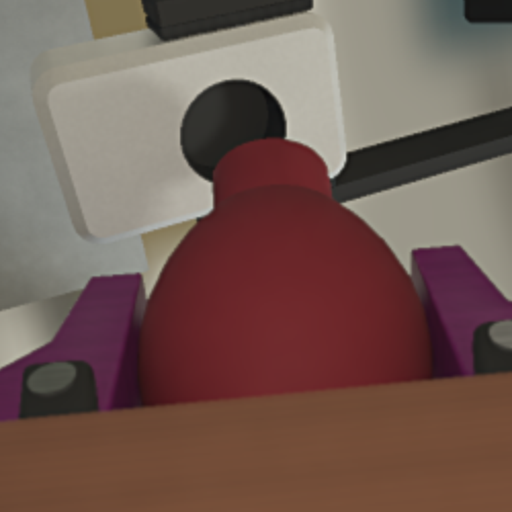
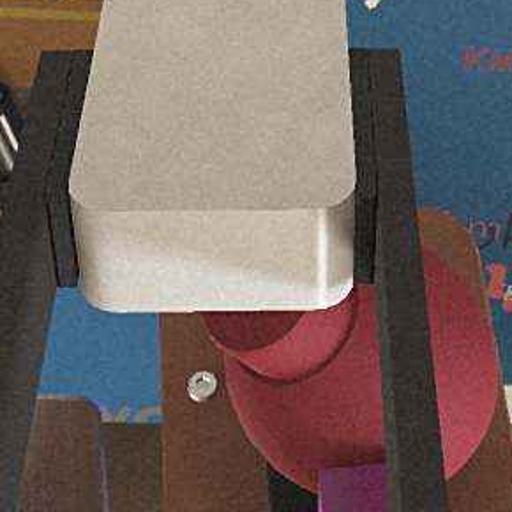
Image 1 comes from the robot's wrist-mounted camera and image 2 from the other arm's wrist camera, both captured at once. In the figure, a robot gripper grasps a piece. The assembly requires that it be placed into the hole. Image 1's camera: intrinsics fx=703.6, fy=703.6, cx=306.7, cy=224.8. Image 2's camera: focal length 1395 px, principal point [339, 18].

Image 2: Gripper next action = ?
Swing the piece's rear end 30.0° left and 18.1° toward the camera, pivoting on its tip. Shift the piece 2.4 mm left and 1.1 mm away from the camera. Then push it straight in.
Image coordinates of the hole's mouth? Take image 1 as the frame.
[234, 134]
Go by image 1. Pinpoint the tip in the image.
[270, 174]
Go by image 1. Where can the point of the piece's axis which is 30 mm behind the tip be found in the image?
[286, 369]
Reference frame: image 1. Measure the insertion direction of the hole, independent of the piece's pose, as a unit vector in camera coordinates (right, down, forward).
[-0.37, -0.39, 0.84]
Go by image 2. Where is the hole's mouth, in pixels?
[234, 198]
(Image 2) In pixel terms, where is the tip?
[257, 287]
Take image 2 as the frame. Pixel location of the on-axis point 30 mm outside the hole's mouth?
[240, 373]
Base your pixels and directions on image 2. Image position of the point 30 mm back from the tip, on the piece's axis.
[369, 368]
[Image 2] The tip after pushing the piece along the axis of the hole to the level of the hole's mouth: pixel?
[255, 204]
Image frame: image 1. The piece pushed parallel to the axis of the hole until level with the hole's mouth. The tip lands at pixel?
[243, 146]
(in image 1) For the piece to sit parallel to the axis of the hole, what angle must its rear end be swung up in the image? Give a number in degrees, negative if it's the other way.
31.6
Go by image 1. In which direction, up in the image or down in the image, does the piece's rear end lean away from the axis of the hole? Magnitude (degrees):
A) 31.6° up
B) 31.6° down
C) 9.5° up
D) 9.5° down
B
